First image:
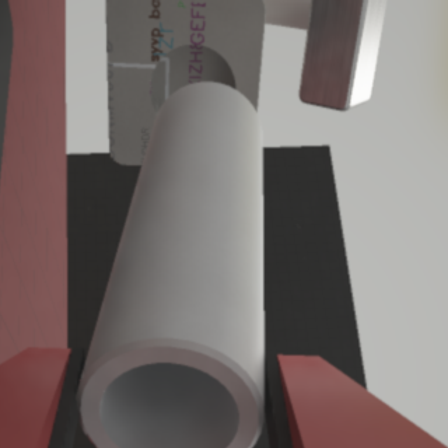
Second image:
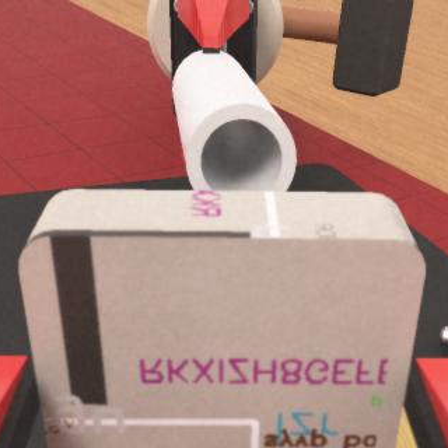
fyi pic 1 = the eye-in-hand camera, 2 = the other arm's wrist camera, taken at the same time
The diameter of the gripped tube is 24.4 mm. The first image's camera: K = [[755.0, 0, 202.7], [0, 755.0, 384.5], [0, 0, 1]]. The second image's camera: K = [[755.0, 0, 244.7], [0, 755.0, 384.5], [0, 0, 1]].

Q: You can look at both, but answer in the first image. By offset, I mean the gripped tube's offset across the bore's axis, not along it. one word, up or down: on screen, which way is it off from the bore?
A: up
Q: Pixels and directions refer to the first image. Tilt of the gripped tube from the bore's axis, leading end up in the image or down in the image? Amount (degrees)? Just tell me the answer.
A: Up, 5.1°
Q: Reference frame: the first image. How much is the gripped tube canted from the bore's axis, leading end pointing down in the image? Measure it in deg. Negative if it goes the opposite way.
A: -5.1
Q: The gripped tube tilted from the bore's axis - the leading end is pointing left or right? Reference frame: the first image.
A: Right
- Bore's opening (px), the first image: (192, 90)
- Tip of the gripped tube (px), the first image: (207, 137)
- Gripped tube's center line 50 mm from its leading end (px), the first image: (192, 251)
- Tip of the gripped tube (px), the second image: (241, 161)
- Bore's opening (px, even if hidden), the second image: (212, 316)
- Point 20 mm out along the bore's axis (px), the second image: (213, 259)
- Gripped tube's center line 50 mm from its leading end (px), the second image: (221, 115)
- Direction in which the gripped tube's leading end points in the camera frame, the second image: [0.12, 0.51, -0.85]
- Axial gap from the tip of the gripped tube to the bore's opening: 64.6 mm
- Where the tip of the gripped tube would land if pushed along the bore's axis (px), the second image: (249, 300)
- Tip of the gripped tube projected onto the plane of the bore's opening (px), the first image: (203, 71)
